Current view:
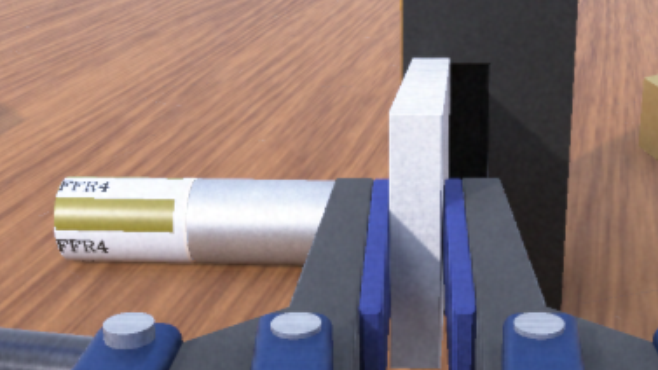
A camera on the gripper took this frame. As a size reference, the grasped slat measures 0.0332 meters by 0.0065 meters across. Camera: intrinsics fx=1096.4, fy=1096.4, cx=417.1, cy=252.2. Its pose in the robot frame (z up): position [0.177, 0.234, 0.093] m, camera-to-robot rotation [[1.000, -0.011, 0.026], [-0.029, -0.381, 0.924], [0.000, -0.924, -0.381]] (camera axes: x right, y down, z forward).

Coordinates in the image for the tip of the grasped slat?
[430, 151]
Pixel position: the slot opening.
[465, 158]
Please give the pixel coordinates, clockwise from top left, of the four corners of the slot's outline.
[445, 64], [489, 64], [485, 245], [443, 245]
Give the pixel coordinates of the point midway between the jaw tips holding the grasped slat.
[417, 225]
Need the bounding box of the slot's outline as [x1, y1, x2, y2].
[443, 64, 489, 245]
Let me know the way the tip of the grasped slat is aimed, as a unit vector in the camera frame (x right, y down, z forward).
[0.04, -0.27, 0.96]
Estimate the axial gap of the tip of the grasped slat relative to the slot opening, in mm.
2.1 mm
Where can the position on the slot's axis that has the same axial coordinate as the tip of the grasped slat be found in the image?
[466, 161]
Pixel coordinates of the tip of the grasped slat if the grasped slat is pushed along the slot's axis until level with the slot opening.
[430, 147]
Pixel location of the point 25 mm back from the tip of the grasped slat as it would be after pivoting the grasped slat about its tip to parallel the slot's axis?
[432, 197]
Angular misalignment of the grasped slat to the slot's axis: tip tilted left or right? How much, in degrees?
right, 2°
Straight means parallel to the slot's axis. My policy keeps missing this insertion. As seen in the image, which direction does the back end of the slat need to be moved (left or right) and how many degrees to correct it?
Right, 2 degrees
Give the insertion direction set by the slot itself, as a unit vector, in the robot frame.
[0.03, 1.00, 0.00]
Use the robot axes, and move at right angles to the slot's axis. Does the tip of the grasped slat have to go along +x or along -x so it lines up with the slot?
+x
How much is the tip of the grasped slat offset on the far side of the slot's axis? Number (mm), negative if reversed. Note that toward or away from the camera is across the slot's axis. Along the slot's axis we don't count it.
-2.6
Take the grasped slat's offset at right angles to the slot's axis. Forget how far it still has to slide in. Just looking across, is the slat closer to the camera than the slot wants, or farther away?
closer
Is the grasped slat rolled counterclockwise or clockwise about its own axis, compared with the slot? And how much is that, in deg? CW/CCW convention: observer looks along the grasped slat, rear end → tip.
0°
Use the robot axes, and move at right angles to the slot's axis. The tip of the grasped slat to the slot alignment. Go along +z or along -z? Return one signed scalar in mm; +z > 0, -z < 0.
-2.0
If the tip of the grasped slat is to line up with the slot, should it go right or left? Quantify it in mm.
right, 6.3 mm
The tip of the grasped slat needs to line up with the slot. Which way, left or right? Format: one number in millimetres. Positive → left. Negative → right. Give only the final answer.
-6.3
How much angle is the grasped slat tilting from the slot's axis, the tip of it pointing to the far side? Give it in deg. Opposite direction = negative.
7
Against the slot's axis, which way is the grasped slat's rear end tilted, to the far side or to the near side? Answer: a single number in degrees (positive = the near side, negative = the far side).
7
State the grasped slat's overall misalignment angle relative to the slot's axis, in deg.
7°
